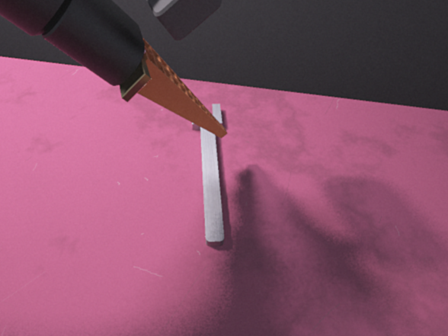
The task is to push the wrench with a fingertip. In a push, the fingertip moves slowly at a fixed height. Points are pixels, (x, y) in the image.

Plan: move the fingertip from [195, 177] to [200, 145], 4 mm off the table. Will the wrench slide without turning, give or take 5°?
Yes.
